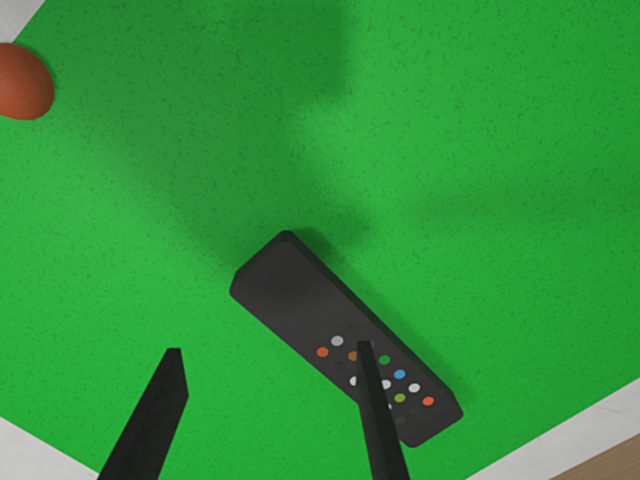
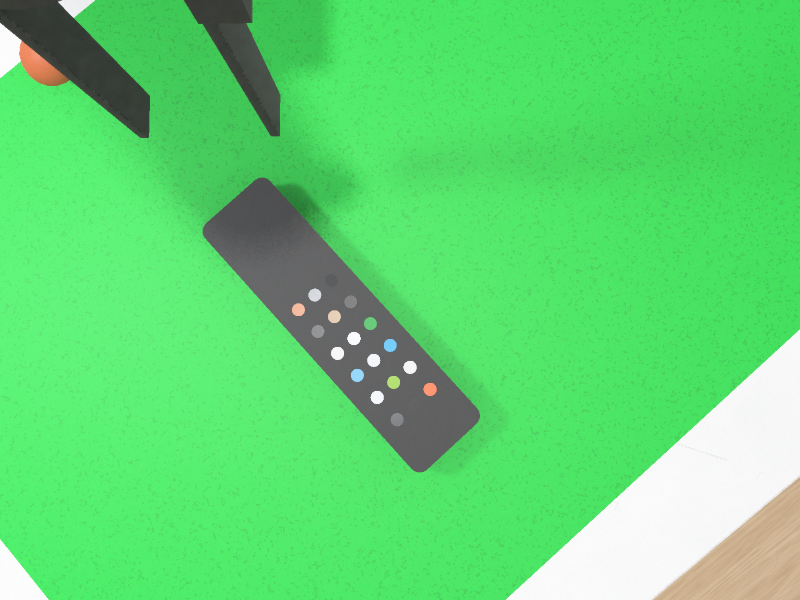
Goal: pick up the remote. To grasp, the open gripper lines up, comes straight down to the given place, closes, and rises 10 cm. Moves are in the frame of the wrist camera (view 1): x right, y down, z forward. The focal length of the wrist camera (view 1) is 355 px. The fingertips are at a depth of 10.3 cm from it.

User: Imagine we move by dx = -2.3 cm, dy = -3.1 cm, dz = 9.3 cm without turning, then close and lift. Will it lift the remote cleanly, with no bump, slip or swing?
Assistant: No

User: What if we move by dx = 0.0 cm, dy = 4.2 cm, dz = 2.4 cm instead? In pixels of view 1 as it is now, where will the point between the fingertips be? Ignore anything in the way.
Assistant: [280, 458]

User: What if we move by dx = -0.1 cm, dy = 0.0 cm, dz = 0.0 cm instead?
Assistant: [268, 367]

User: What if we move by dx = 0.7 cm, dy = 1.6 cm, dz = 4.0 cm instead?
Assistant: [303, 371]

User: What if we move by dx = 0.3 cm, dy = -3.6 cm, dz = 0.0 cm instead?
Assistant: [280, 242]
